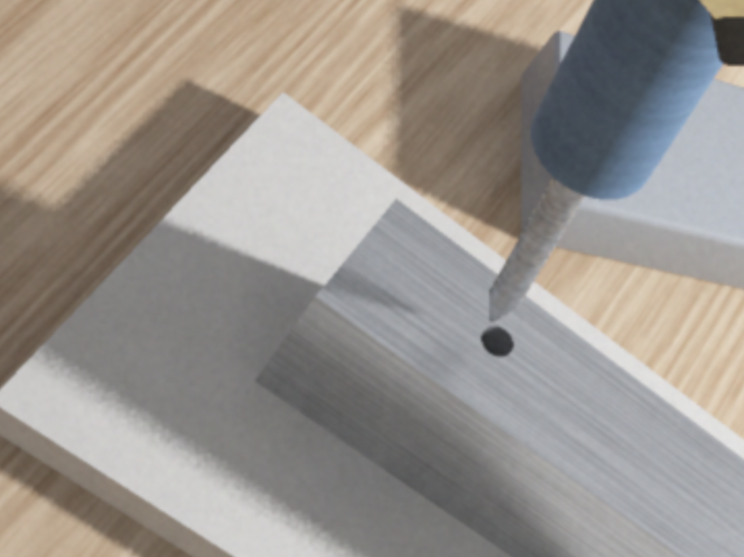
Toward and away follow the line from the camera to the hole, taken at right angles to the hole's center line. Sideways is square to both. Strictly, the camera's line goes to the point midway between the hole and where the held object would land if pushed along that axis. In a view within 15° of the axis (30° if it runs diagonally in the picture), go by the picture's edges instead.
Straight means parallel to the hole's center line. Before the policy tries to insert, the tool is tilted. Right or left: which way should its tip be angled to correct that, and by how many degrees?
Left, 7.1 degrees
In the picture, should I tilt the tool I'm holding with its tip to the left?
Yes
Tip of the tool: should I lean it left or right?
Left.
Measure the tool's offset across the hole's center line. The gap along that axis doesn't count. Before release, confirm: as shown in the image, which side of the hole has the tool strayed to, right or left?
Left
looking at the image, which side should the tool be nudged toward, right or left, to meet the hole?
right
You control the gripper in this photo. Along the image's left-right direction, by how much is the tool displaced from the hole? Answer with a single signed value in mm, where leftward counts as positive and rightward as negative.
+2.2 mm
